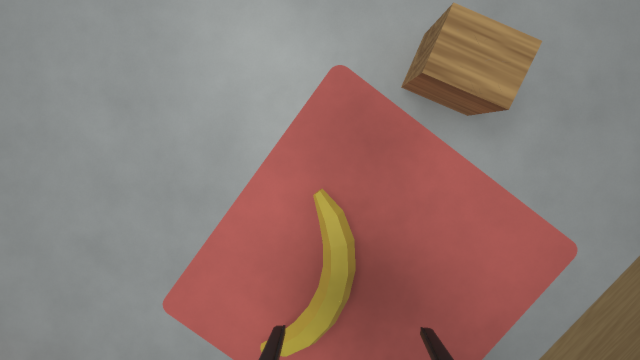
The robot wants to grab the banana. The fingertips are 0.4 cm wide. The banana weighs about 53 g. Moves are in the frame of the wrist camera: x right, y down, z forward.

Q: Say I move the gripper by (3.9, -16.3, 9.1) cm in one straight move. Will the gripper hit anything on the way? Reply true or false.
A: true

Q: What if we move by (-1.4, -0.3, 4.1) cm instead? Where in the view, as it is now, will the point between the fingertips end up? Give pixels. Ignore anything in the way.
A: (322, 293)

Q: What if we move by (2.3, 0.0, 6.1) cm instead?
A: (378, 288)

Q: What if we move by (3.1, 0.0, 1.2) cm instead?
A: (411, 319)

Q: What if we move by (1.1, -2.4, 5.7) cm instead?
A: (360, 253)

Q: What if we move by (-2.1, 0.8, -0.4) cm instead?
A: (308, 351)

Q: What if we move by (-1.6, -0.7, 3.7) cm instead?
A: (319, 290)

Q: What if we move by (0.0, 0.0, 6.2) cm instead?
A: (343, 288)
